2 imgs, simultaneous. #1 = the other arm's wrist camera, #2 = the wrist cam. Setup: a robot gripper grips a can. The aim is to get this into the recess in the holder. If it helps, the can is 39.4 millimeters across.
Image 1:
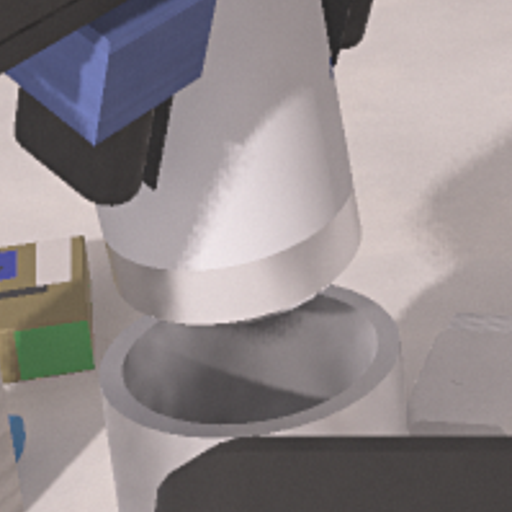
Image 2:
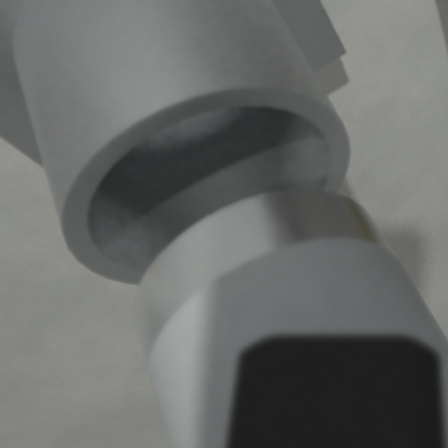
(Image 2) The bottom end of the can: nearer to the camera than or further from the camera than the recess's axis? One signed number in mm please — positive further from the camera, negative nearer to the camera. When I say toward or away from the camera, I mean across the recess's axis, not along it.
1.6
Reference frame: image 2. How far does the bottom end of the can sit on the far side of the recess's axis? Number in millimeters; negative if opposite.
1.6
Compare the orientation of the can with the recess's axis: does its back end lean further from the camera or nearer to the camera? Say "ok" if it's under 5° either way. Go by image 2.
nearer
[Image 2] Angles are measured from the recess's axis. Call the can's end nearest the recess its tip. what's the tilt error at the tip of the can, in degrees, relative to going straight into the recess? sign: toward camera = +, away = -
-6°
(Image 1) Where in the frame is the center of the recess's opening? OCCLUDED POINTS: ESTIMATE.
(250, 353)
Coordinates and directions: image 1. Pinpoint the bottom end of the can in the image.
(240, 260)
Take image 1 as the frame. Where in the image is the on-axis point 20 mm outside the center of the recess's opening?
(237, 241)
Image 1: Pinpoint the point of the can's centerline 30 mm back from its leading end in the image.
(205, 94)
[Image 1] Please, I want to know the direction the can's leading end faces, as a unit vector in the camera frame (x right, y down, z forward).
[0.12, 0.89, 0.43]
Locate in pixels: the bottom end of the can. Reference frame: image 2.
(258, 274)
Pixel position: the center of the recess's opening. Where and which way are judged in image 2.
(217, 197)
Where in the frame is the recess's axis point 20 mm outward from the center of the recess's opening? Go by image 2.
(259, 296)
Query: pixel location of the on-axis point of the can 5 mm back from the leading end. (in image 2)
(269, 298)
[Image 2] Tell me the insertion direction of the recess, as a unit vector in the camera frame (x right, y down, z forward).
[-0.43, -0.74, 0.51]
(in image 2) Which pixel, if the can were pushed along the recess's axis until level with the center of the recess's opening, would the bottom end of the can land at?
(226, 199)
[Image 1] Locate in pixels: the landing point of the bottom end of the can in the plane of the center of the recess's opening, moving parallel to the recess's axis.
(250, 346)
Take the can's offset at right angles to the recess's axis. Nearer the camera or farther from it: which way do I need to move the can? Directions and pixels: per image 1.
Nearer the camera.
